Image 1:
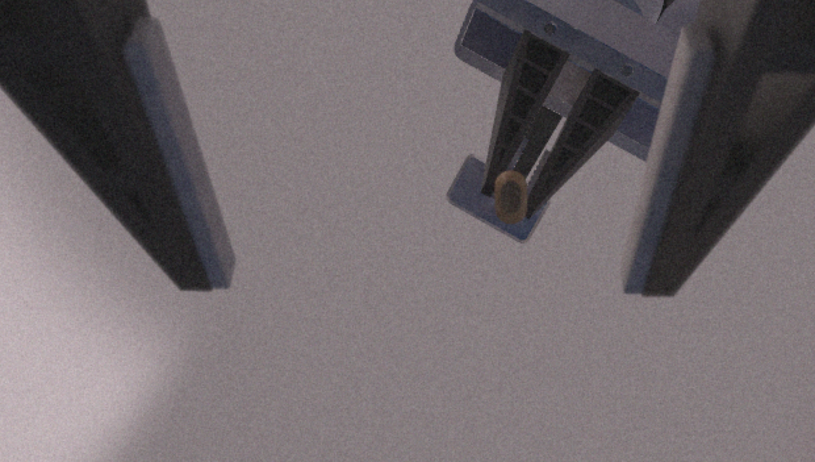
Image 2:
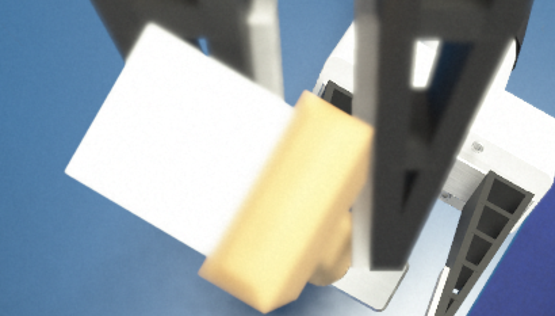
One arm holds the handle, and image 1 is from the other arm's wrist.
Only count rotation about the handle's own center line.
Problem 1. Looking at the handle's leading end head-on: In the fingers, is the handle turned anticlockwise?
Yes

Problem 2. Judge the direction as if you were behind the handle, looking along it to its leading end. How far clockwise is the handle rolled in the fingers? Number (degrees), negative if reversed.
30

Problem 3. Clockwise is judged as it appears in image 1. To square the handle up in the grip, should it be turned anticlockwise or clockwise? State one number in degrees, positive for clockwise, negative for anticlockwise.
30
